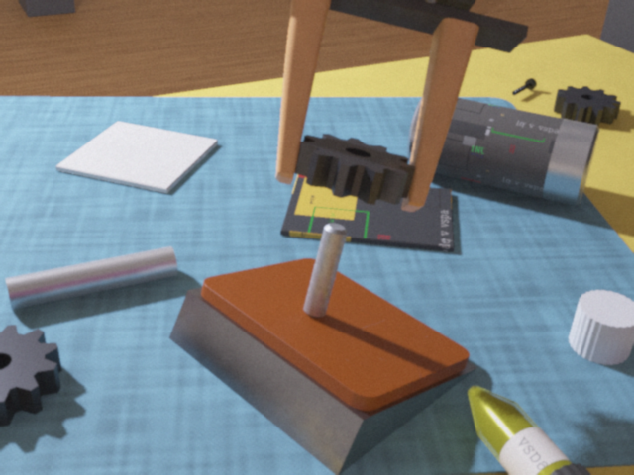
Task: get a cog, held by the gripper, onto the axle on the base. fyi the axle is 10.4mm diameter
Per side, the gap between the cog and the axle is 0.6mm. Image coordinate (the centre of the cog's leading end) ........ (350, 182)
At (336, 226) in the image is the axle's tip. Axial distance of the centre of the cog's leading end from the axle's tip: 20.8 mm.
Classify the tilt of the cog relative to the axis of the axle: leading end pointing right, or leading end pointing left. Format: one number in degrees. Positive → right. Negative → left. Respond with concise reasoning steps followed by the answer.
Leading end at (350, 182)
10 mm back along its center line: (356, 160)
If it were straight, that would be at (356, 160)
The difference has a component of 0.0 px right
At about 2.36 px/mm, that's 0.0 / 2.36 = 0.0 mm
Its tail end leans asin(0.0 / 10) = 0° that way
So: 0
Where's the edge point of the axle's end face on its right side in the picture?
(344, 228)
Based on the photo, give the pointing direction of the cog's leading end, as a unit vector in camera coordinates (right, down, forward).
[-0.23, 0.91, 0.36]
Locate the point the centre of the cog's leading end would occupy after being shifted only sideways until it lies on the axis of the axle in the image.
(348, 182)
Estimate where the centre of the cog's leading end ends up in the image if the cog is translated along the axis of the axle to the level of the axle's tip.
(339, 226)
